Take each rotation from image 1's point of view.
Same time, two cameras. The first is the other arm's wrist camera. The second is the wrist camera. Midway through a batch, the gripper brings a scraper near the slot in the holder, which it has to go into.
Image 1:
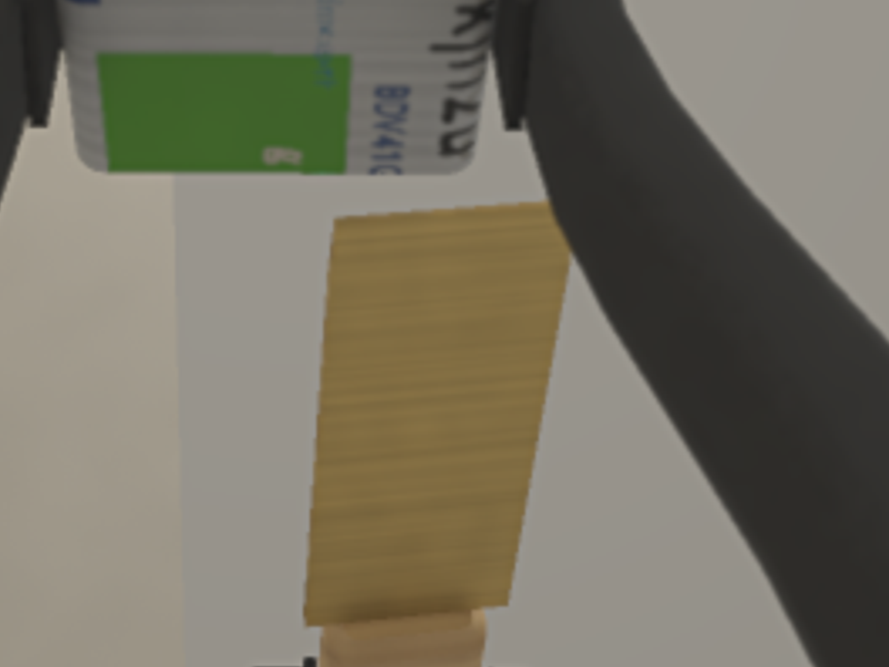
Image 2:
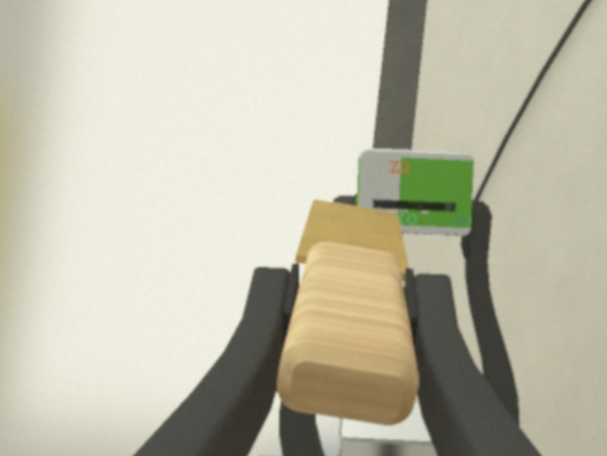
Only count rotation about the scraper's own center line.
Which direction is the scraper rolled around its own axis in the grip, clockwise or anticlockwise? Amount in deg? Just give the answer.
8 deg anticlockwise
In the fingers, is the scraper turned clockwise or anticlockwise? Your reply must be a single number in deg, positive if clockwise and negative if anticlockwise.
-8
